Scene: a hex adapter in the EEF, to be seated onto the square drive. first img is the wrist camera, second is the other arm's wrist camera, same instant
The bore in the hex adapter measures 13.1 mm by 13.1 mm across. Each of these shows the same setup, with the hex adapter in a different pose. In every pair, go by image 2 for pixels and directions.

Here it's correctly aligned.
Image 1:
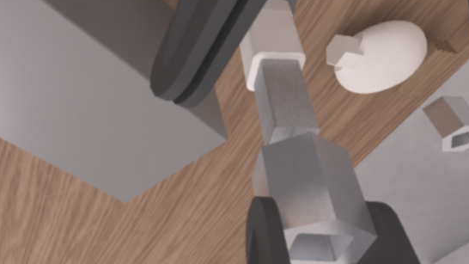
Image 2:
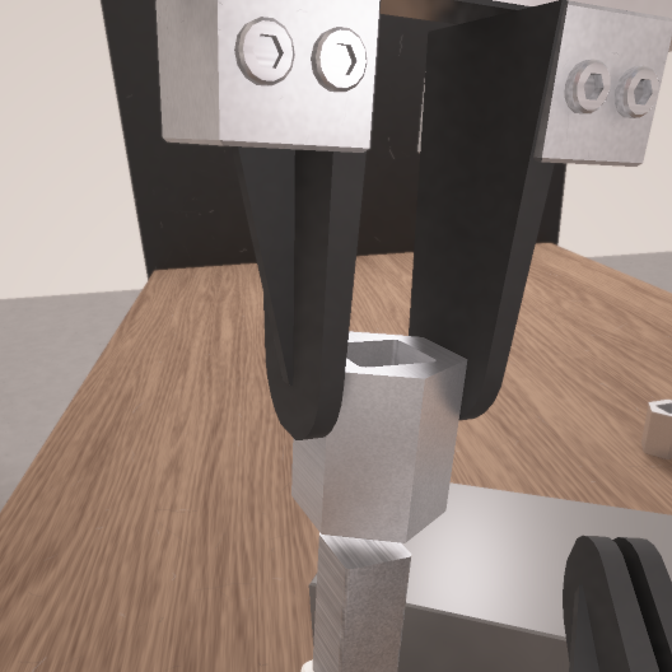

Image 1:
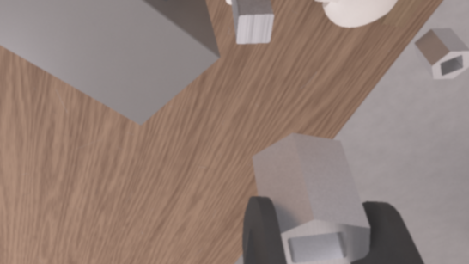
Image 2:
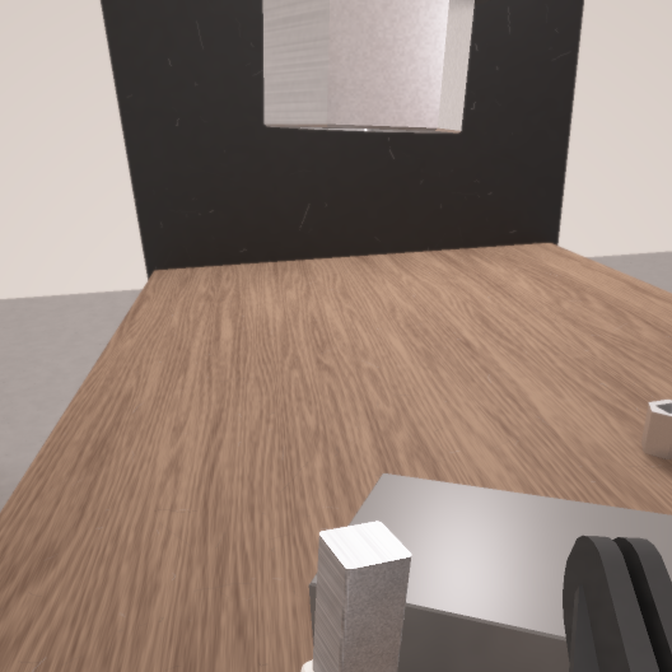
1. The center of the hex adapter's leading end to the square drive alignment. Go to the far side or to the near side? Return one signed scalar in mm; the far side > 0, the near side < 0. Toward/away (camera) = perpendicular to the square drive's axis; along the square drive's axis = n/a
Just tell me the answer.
+2.0

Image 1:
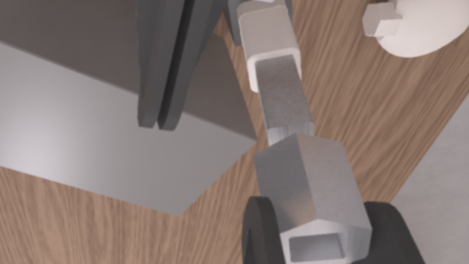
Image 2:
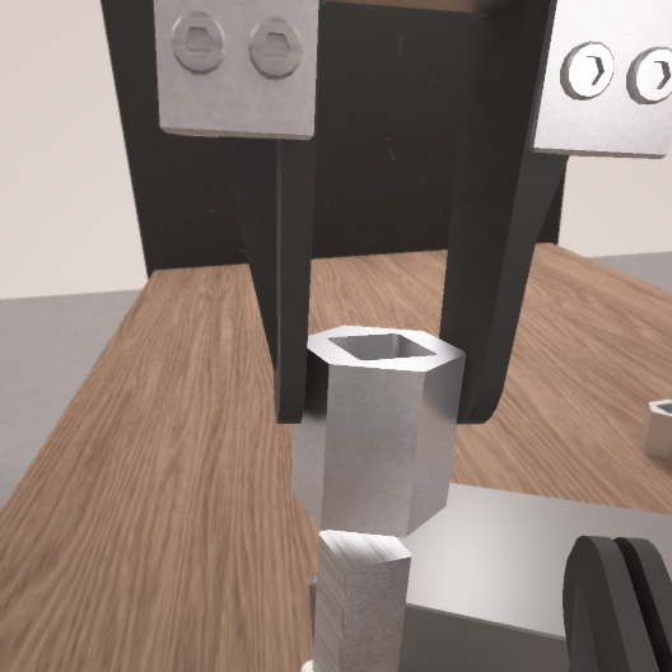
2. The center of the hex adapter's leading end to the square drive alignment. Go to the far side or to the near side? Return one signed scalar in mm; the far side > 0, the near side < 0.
+0.1

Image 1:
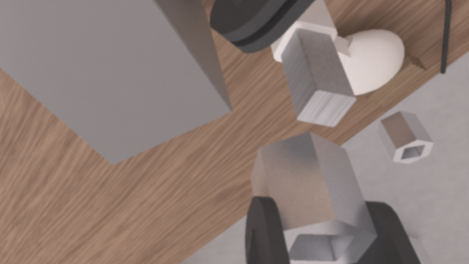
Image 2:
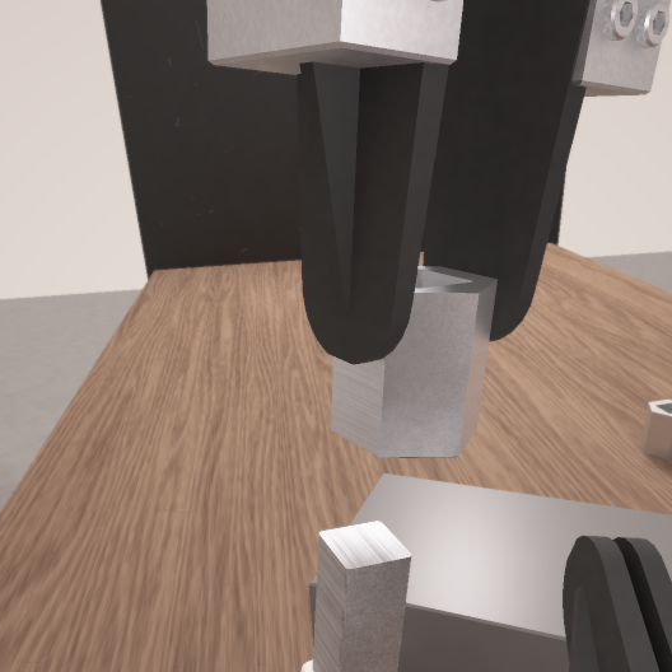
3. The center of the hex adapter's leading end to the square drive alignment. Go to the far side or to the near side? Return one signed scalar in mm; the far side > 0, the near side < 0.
-10.7
